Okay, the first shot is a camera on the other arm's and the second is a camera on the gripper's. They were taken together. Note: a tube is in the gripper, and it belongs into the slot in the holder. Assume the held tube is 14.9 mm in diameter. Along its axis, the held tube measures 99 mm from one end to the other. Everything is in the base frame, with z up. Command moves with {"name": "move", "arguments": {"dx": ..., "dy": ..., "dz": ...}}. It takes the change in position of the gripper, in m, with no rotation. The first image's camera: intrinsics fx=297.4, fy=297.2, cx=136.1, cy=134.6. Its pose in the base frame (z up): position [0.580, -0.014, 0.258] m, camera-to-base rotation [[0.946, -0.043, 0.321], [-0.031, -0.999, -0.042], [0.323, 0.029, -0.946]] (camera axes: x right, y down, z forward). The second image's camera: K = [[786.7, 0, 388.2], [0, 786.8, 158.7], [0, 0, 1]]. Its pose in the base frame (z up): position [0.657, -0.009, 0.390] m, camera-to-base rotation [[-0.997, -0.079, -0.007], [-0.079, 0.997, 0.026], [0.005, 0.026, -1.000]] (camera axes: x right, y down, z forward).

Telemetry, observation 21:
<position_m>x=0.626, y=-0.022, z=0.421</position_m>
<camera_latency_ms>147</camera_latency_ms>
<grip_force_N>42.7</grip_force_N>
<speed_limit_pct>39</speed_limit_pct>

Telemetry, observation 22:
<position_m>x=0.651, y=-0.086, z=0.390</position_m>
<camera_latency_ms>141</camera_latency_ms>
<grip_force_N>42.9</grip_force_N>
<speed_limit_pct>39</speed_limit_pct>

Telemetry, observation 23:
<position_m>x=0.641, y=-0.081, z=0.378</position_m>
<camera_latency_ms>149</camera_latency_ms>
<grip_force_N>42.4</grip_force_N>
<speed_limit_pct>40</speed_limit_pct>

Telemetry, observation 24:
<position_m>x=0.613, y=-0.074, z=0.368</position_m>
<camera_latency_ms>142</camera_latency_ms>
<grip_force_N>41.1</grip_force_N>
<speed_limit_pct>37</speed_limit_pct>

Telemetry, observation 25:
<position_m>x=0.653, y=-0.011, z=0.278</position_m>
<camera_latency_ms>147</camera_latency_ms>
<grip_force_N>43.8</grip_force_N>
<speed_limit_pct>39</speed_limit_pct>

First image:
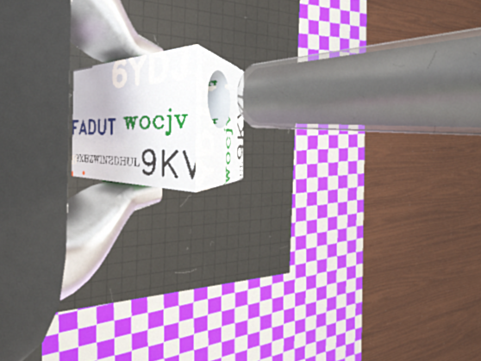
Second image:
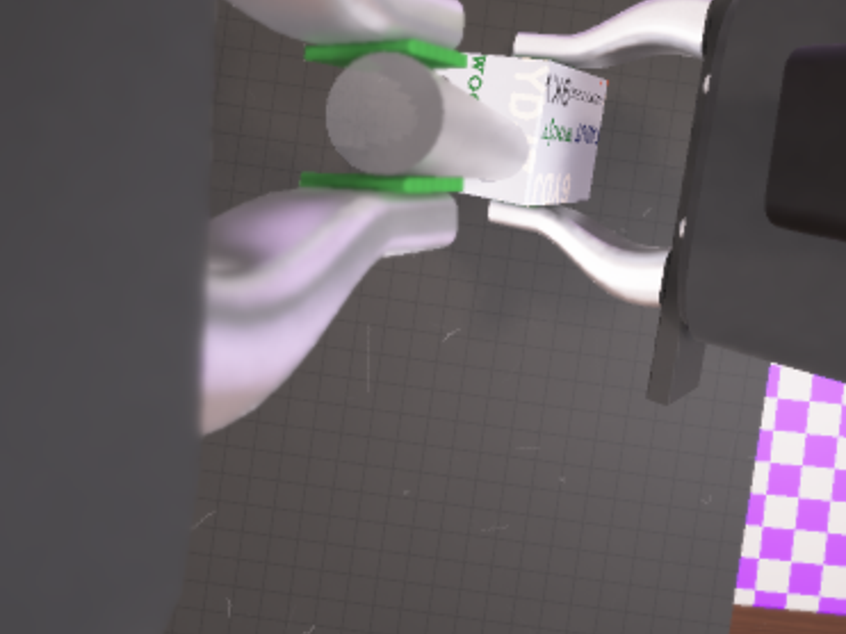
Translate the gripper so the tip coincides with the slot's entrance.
{"name": "move", "arguments": {"dx": 0.000, "dy": 0.000, "dz": -0.014}}
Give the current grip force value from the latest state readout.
43.8 N
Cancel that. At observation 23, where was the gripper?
x=0.641, y=-0.081, z=0.378
